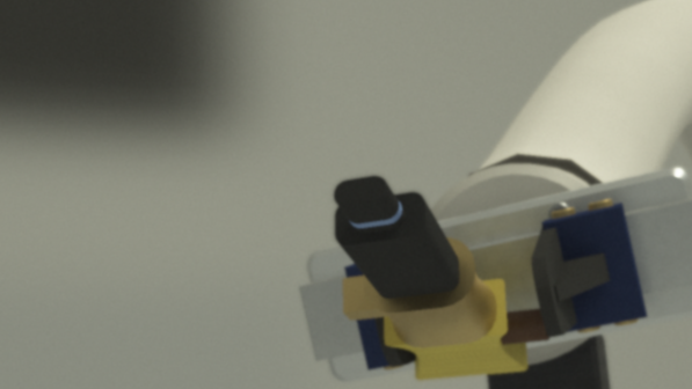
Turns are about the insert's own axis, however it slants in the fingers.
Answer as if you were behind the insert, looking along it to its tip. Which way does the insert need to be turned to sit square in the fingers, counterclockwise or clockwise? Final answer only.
Clockwise

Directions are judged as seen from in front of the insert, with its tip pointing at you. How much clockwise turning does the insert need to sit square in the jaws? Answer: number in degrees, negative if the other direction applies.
-5.6
